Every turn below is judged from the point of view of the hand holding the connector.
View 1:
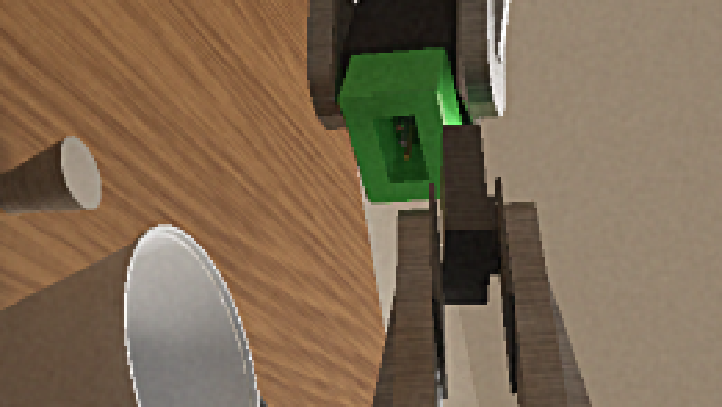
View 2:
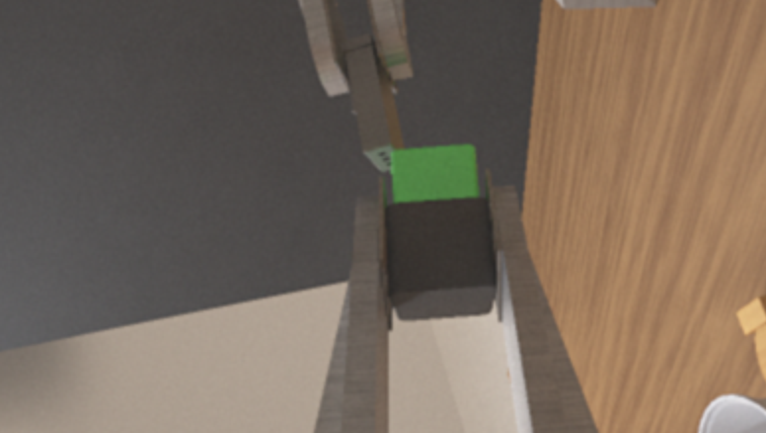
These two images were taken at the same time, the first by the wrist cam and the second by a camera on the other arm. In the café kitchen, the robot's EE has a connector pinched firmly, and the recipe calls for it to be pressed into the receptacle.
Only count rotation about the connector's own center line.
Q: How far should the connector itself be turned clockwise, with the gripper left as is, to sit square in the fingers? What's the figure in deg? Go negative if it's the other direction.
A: -5.7
